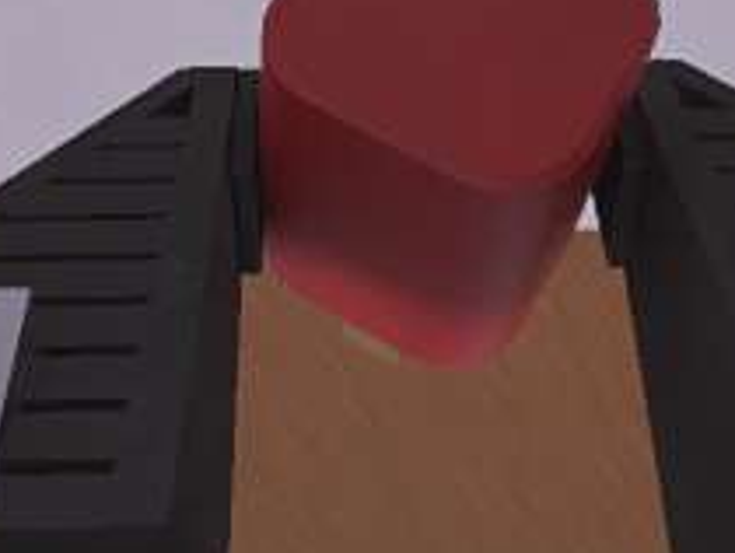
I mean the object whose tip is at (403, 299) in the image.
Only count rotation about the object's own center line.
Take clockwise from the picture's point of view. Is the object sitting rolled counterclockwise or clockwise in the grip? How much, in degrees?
clockwise, 31°
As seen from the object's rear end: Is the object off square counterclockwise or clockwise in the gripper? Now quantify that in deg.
clockwise, 31°
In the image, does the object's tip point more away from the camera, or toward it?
away
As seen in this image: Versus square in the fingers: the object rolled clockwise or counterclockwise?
clockwise
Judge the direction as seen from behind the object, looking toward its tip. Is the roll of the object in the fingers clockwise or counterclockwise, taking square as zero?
clockwise
